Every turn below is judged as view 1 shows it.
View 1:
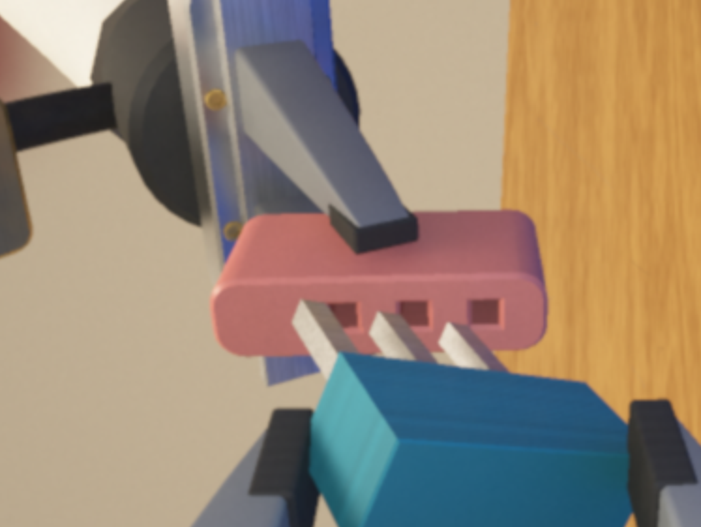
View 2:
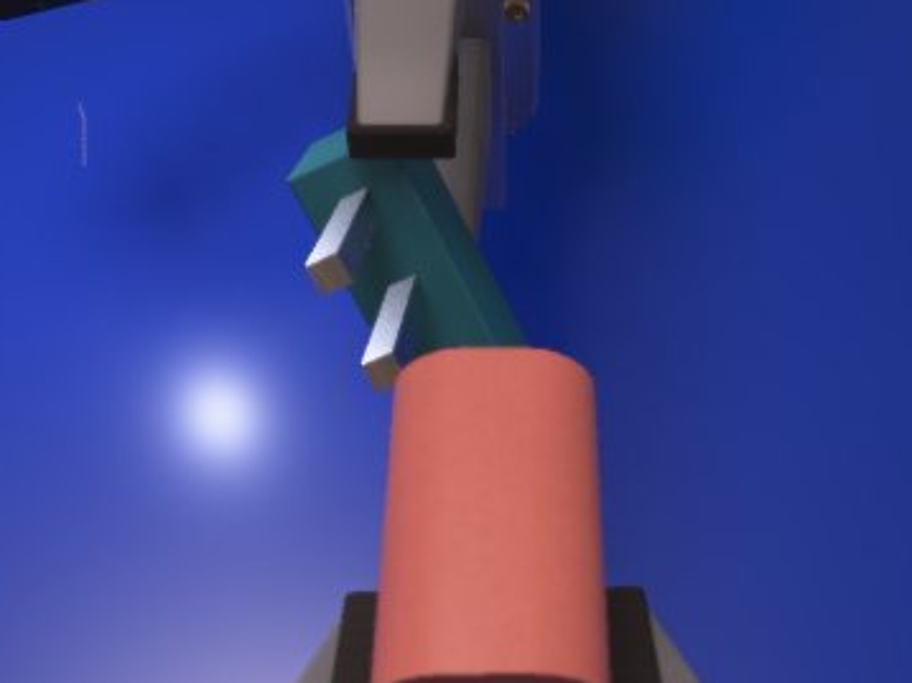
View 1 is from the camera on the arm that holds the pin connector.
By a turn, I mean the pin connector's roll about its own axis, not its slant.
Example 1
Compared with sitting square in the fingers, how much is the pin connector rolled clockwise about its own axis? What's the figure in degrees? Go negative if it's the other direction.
26
